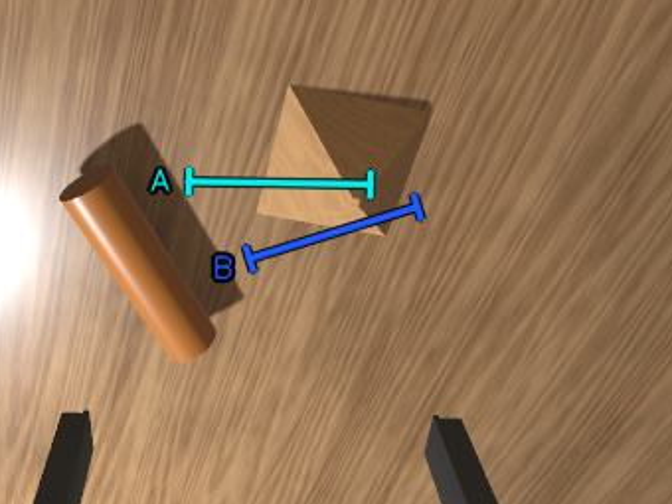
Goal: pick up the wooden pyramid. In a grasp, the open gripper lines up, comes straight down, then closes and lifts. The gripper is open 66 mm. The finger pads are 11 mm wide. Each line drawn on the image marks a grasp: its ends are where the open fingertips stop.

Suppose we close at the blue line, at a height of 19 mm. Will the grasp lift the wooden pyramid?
No
